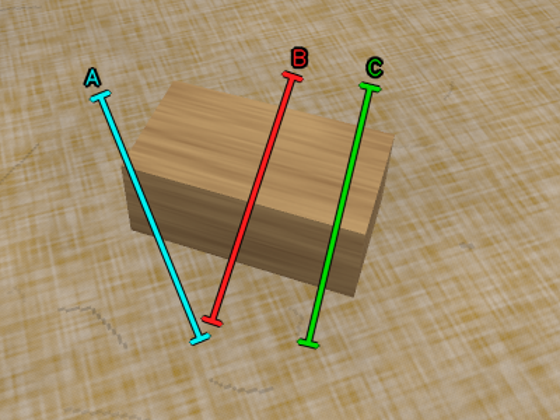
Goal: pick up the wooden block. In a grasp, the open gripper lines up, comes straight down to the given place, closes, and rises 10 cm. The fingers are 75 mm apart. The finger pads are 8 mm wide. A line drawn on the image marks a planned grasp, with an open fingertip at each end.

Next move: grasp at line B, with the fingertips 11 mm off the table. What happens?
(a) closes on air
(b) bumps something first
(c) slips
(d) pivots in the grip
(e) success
e
